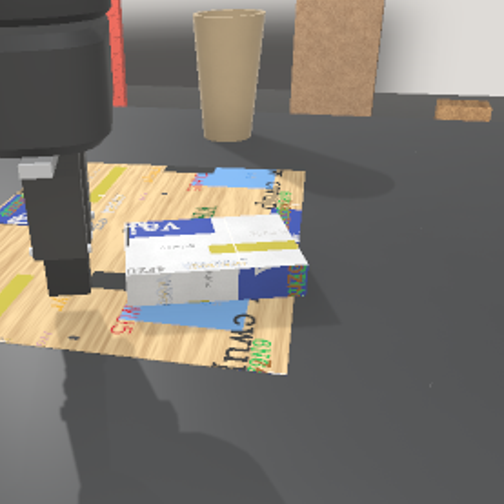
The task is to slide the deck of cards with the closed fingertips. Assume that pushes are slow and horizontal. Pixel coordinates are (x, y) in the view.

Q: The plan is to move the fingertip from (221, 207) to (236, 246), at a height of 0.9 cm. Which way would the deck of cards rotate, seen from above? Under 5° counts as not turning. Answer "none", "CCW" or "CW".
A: CW
